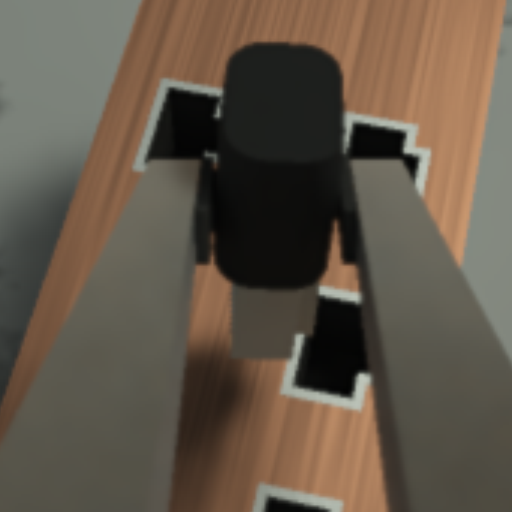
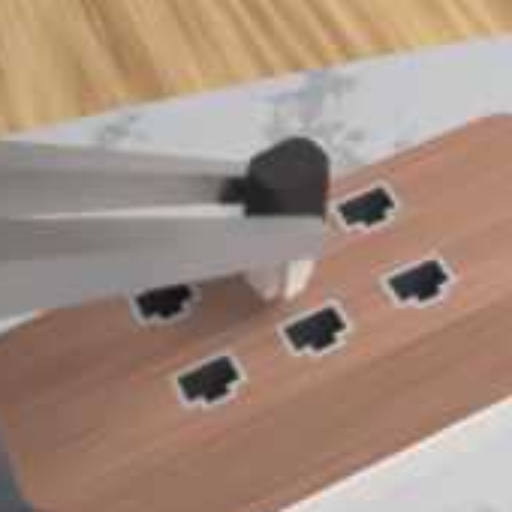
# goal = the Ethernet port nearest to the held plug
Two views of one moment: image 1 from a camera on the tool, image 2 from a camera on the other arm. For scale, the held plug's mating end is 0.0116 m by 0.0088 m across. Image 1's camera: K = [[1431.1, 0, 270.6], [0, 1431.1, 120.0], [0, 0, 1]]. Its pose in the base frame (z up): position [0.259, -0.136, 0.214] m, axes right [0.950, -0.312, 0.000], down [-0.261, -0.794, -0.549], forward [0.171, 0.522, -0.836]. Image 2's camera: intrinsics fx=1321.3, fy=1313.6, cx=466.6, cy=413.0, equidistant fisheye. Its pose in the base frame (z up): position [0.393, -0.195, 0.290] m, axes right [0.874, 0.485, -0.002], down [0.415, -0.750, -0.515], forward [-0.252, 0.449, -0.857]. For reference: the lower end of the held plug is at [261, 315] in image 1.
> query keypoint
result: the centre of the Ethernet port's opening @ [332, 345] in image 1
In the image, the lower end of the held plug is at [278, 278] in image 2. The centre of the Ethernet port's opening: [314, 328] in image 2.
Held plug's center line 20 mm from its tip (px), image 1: [274, 197]
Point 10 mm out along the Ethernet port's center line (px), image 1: [336, 307]
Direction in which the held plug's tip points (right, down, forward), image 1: [-0.07, 0.68, 0.73]
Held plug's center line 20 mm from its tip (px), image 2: [284, 213]
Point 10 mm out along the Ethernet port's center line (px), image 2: [309, 300]
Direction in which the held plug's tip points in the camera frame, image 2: [-0.17, 0.56, 0.81]
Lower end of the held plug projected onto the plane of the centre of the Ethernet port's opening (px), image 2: [284, 309]
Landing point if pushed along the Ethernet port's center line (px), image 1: [261, 357]
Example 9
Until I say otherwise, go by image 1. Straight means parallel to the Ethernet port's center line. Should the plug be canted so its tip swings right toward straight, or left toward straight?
Right
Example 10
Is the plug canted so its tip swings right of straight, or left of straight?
Left
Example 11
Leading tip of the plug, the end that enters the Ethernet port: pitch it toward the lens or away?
Away
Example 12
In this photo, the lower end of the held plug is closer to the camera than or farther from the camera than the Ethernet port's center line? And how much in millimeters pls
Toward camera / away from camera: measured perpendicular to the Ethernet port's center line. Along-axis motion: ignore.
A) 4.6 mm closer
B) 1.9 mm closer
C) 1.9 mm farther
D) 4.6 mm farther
B
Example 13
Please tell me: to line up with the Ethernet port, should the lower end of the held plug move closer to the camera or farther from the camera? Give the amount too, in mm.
1.9 mm farther
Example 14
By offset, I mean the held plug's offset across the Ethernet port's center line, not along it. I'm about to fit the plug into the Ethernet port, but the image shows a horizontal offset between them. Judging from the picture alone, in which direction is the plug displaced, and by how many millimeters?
Left, 8.2 mm.
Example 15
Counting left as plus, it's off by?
8.2 mm
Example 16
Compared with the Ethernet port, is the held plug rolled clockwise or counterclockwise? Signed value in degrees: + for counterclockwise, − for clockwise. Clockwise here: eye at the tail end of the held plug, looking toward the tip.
12.6
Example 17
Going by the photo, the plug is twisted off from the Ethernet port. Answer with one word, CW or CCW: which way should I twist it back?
CW
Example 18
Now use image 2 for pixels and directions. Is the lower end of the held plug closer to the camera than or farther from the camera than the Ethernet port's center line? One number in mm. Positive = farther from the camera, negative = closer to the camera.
6.3
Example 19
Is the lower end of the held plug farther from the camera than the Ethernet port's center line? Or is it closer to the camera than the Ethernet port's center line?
Farther
